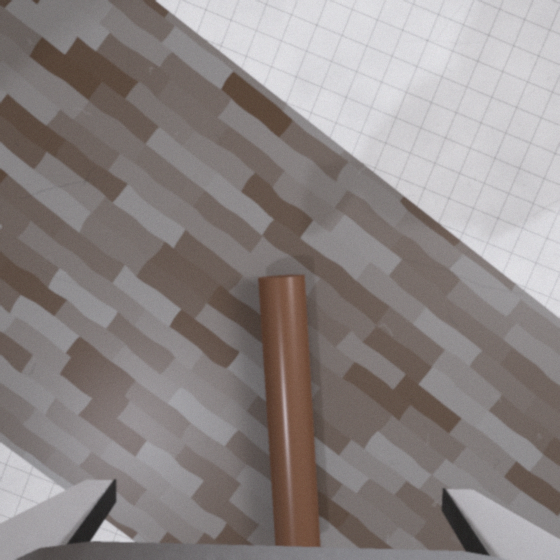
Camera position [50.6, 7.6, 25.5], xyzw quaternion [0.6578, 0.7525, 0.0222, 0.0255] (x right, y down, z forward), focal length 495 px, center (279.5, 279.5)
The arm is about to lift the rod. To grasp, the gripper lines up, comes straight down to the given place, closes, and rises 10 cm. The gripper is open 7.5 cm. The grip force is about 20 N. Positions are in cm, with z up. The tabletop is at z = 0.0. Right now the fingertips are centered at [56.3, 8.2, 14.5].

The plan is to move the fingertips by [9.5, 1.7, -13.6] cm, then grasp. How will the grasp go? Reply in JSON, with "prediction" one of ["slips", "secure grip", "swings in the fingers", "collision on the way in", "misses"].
{"prediction": "secure grip"}

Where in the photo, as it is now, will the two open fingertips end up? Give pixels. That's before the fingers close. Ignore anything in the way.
[217, 542] and [362, 546]

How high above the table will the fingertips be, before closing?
0.9 cm

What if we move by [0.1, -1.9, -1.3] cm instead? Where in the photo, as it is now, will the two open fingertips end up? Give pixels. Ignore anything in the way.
[61, 460] and [352, 468]

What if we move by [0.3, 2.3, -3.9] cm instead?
[233, 446] and [475, 452]

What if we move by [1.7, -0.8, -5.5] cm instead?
[141, 455] and [359, 461]

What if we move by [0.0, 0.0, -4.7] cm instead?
[165, 419] and [395, 425]

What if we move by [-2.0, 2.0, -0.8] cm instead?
[217, 408] and [524, 416]

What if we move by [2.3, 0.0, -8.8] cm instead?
[182, 439] and [365, 443]
